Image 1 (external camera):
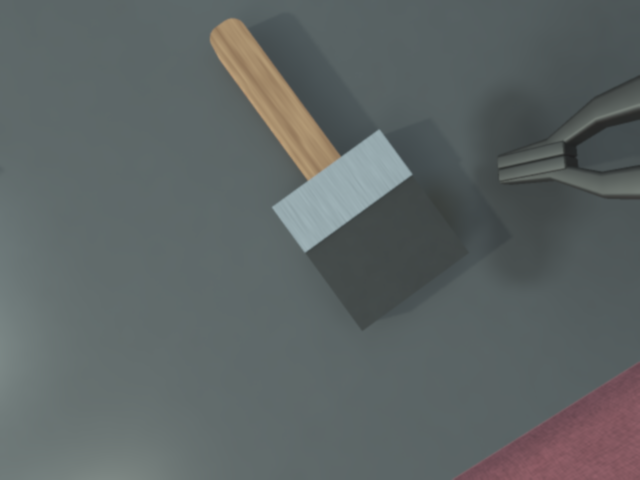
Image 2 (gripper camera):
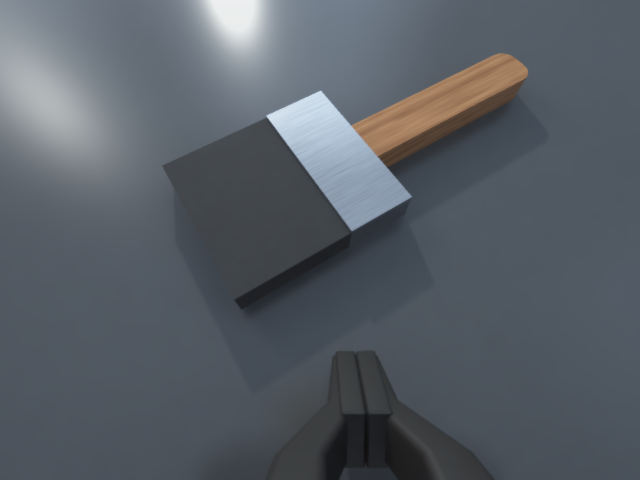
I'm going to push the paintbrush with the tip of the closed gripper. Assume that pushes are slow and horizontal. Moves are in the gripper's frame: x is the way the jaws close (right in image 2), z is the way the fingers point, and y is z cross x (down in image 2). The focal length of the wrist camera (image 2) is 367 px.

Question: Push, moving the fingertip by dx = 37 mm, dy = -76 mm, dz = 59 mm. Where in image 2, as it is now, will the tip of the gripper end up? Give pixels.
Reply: (432, 124)

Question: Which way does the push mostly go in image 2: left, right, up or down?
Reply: up

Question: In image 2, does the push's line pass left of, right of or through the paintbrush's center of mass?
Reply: Right of it

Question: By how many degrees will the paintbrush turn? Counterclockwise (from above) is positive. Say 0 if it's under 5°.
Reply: 17

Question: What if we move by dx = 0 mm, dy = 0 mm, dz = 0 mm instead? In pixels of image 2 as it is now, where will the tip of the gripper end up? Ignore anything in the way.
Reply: (355, 374)

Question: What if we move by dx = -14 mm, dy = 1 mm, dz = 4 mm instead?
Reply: (309, 368)

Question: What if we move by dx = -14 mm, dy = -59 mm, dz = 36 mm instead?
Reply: (309, 169)

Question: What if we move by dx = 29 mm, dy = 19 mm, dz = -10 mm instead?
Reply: (459, 451)
